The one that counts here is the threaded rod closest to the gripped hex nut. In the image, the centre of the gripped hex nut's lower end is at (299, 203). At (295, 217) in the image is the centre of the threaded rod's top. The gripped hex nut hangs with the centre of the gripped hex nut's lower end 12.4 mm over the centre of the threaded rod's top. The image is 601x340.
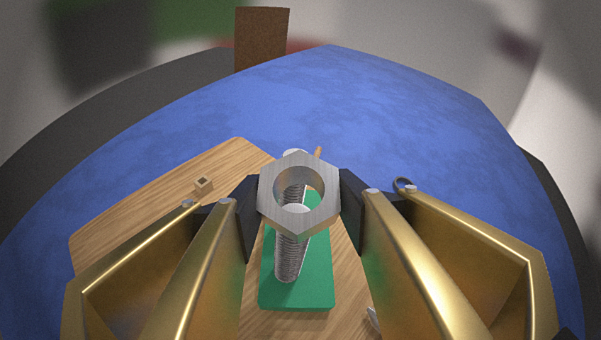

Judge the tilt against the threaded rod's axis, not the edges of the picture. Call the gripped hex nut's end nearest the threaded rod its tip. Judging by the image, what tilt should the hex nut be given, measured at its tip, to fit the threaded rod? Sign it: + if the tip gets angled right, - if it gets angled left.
-5°
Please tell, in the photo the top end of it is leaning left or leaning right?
left
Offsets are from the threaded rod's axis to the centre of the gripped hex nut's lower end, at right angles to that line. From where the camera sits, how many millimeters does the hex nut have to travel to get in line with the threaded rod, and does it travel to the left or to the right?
1 mm, to the left
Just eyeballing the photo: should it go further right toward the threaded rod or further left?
It should go further left.
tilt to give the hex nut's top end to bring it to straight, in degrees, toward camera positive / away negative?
-19°
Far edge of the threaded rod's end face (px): (298, 203)
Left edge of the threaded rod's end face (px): (277, 214)
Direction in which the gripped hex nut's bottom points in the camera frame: [0.02, 0.50, 0.87]
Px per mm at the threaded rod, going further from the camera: 1.4
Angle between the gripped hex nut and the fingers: 44°
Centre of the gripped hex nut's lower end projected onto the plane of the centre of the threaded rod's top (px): (297, 216)
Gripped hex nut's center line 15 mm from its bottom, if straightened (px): (302, 185)
